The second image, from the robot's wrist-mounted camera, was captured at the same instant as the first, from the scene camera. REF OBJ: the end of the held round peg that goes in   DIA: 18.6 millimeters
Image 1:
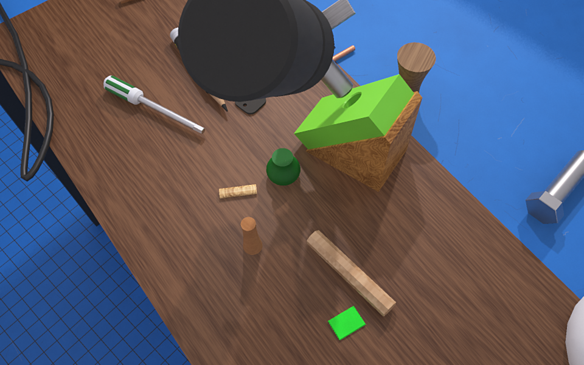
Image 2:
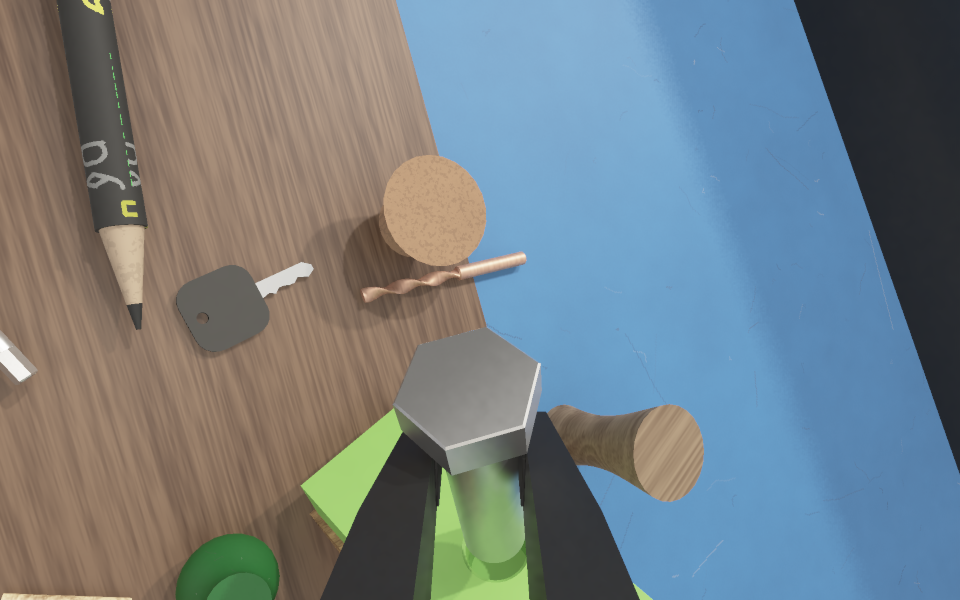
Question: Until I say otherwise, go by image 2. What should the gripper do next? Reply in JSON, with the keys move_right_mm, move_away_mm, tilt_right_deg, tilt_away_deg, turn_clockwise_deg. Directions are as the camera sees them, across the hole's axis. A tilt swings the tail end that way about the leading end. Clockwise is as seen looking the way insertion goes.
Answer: {"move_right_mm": -0.4, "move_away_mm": -0.1, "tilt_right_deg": 0, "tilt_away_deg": 0, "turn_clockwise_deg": 0}
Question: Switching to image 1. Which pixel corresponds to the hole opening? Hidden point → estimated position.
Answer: (351,100)
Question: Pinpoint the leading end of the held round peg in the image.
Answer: (345,92)
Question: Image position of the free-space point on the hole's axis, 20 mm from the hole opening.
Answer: (337,83)
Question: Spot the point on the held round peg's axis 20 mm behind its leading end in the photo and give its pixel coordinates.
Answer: (331,75)
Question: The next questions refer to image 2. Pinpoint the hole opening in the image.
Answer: (496,546)
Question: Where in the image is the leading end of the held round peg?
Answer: (495,534)
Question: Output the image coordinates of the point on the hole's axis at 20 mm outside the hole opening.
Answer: (490,519)
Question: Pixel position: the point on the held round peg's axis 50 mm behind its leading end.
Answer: (479,448)
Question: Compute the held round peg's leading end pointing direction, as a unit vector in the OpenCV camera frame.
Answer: [0.09, 0.69, 0.72]
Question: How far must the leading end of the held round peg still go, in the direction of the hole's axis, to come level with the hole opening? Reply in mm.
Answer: 9.0 mm
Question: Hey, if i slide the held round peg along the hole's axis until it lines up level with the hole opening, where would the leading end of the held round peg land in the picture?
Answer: (497,546)
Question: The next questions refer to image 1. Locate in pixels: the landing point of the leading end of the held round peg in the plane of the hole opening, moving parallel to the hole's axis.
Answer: (352,99)
